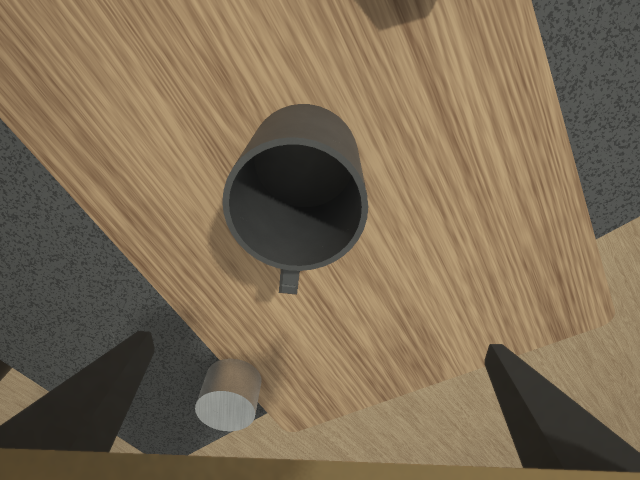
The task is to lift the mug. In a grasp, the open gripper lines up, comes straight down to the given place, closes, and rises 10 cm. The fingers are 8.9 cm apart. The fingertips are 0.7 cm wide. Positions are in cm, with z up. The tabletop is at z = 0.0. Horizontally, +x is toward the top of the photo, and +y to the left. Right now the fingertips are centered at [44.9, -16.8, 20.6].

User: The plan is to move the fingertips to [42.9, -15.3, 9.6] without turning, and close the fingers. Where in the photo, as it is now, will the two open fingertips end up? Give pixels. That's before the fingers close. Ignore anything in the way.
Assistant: [212, 222] and [380, 228]

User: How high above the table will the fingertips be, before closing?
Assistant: 9.6 cm

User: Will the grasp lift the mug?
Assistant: No.
